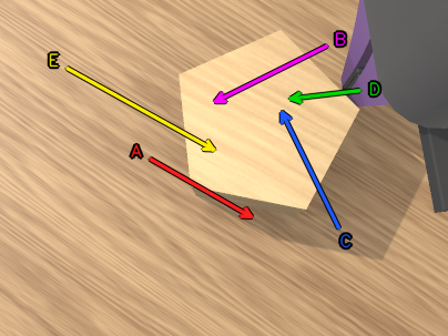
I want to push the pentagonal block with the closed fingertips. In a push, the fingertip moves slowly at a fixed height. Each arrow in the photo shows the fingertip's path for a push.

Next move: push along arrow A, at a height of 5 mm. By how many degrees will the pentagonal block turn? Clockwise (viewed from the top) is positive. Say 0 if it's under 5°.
-36
